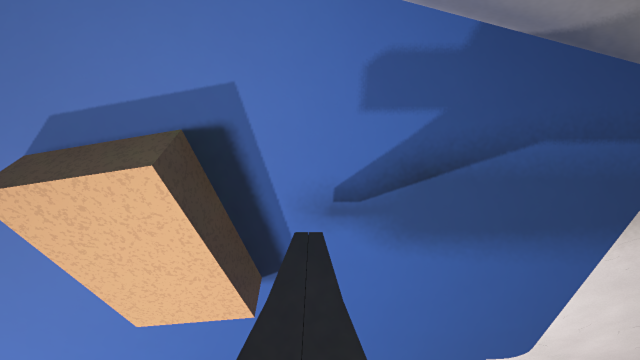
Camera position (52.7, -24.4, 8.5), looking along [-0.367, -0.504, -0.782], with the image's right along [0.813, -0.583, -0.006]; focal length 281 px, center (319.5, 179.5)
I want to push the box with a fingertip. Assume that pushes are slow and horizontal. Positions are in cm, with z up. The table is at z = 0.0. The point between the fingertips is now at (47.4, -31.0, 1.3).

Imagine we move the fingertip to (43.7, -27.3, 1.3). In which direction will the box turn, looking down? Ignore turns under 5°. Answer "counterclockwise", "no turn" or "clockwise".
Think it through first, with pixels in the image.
The push goes from (309, 236) to (170, 220).
In the image, it goes mostly left.
The center of mass is at (154, 247). Projected to the push's height, it's at (151, 252).
The push's line passes above the center of mass.
Pushing left, above the center of mass, turns it counterclockwise.
Answer: counterclockwise
